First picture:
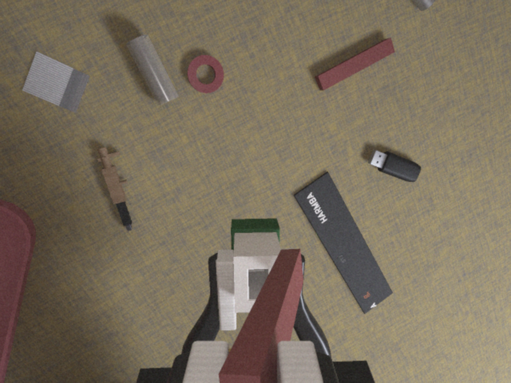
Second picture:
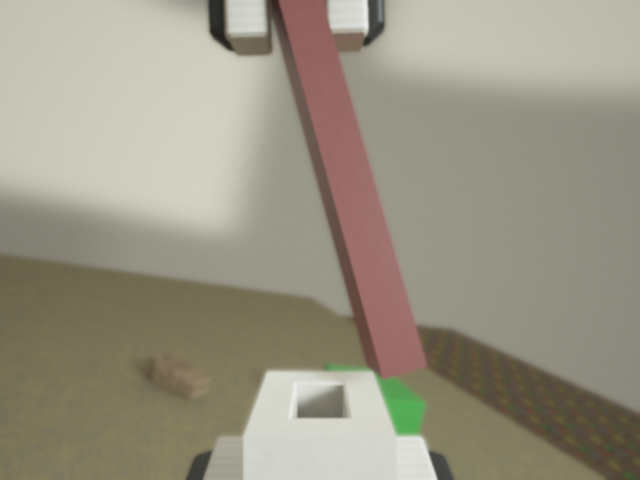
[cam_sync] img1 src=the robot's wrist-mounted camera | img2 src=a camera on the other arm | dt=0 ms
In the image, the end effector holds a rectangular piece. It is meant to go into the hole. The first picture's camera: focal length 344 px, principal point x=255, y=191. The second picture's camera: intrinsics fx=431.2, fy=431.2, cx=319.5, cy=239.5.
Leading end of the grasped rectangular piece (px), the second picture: x=394, y=365
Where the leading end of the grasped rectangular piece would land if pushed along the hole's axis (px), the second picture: x=394, y=377
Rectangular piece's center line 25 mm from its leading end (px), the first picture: x=281, y=296
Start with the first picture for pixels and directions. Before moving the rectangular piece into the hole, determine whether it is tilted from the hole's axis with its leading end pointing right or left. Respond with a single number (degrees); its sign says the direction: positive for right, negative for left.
13
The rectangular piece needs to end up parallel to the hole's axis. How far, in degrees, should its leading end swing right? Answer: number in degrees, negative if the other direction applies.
-13
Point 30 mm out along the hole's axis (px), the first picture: x=264, y=343
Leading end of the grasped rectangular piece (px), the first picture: x=292, y=265
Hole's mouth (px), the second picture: x=320, y=398
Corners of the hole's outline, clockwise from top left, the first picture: x=248, y=269, x=268, y=269, x=268, y=299, x=248, y=299
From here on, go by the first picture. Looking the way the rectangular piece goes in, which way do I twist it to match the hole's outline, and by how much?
Clockwise, 7°
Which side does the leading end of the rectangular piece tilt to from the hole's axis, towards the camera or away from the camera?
Away
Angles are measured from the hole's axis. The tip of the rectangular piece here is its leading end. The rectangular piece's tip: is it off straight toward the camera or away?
Away, by 10°.
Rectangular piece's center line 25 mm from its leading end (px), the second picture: x=351, y=209
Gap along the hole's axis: 1.8 mm
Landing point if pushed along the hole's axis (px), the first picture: x=291, y=262
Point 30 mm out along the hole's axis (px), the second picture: x=320, y=173
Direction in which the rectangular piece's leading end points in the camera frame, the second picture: [0.26, 0.96, -0.09]
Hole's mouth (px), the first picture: x=258, y=284
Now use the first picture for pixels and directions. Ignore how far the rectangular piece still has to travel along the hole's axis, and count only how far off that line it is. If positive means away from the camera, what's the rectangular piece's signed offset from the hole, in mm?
-5.7 mm
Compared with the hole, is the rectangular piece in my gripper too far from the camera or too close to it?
It's too close to the camera.
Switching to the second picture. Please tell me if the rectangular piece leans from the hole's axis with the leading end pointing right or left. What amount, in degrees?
16° right
